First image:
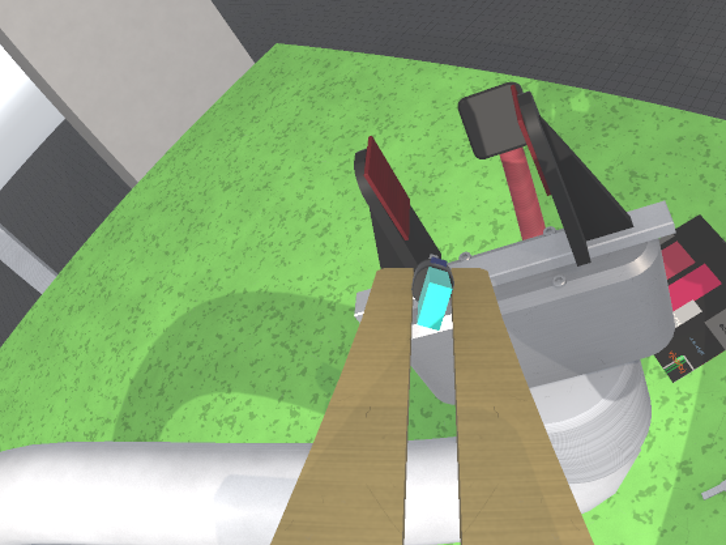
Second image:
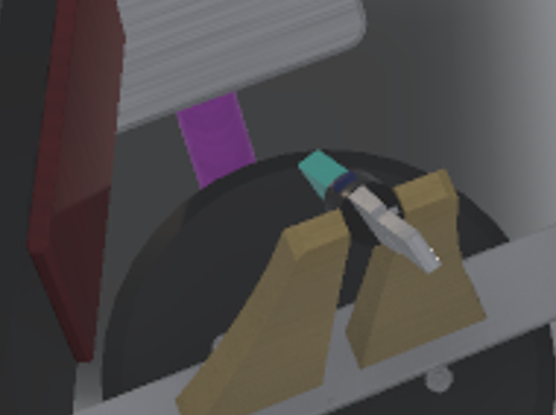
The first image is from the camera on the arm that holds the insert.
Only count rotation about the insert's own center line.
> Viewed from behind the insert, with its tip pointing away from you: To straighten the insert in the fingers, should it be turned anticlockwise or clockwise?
anticlockwise
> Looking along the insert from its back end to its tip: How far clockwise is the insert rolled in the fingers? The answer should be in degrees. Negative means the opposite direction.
17
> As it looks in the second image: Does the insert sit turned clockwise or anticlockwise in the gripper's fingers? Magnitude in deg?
anticlockwise, 17°
